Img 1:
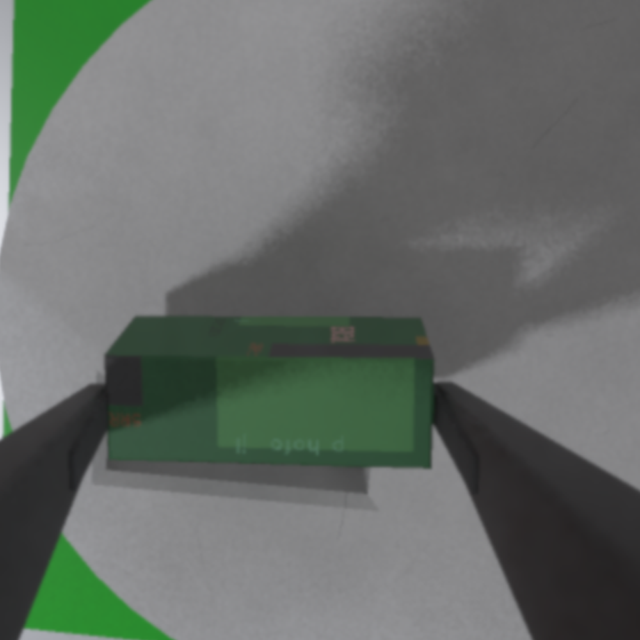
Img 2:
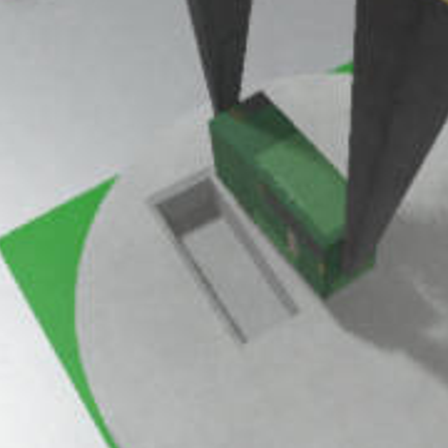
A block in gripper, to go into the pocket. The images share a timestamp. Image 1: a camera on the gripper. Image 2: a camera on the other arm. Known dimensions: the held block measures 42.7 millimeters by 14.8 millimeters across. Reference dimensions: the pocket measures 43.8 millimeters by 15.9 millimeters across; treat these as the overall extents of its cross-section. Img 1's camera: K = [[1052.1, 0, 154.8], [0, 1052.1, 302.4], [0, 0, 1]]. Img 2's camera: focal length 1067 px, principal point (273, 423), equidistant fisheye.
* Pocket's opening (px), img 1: (238, 441)
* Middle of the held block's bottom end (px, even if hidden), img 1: (275, 362)
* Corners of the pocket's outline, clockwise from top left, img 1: (108, 383), (378, 406), (369, 498), (103, 474)
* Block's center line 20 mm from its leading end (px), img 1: (266, 404)
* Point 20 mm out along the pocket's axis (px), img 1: (234, 487)
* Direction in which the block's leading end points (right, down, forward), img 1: [0.17, -0.22, 0.96]
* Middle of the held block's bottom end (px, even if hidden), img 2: (293, 221)
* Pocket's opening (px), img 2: (225, 253)
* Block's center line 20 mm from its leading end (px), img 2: (291, 173)
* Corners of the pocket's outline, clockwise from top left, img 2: (153, 201), (209, 172), (301, 308), (243, 340)
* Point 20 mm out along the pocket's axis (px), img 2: (223, 212)
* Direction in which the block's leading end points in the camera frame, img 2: [0.04, 0.35, 0.93]
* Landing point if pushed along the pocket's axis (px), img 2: (292, 238)
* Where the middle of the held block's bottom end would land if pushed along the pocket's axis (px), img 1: (275, 348)
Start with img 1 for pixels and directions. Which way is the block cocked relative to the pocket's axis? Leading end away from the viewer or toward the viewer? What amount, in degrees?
Toward, 1.0 degrees
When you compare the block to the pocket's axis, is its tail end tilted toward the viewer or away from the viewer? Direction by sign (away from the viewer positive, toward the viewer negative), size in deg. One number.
1.0
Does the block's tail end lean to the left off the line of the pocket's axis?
Yes
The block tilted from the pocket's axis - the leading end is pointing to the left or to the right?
Right
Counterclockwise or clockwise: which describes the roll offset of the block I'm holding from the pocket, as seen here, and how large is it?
Counterclockwise, 5.1°.
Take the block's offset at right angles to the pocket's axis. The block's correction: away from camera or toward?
Away from the camera.
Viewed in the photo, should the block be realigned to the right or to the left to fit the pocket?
Left
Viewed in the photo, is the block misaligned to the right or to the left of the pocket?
Right
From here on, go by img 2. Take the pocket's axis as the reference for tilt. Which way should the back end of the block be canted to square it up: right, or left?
It should be canted right.
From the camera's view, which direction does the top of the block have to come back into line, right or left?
Right
